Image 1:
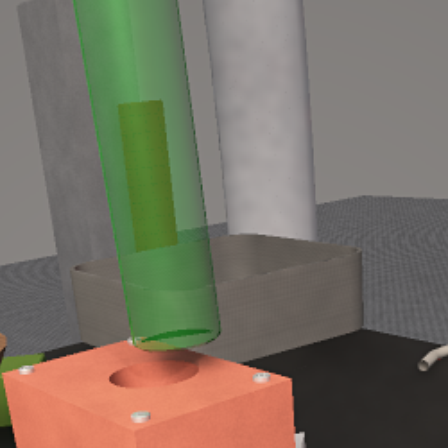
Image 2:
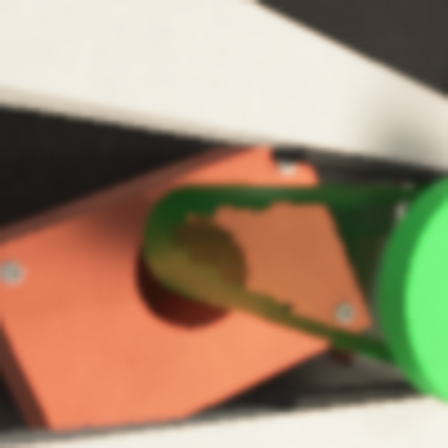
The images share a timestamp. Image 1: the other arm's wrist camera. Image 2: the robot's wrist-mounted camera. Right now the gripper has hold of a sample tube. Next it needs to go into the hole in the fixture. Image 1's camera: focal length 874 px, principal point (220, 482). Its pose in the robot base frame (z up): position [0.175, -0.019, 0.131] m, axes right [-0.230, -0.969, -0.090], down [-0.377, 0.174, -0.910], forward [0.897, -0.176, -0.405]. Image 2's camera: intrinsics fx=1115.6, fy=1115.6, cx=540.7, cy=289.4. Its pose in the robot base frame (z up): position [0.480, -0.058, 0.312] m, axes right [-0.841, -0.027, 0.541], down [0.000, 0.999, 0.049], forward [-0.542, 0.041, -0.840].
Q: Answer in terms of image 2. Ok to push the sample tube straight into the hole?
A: No. Tilt the sample tube's tail end 2° toward the top of the picture, pivoting on its tip. Move the sample tube 7.8 mm toward the bottom of the picture and 1.1 mm away from the viewer. Then push it straight in.
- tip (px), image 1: (177, 340)
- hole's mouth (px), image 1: (154, 373)
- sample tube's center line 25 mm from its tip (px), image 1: (163, 249)
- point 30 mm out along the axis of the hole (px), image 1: (140, 265)
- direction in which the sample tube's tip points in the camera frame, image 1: [0.13, 0.90, 0.41]
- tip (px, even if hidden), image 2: (201, 239)
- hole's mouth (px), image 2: (192, 273)
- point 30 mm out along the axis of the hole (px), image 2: (234, 279)
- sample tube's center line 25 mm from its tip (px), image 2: (236, 245)
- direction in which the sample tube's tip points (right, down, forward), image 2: [-0.54, -0.09, 0.84]
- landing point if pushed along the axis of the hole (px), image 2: (190, 238)
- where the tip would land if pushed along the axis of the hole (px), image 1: (180, 369)
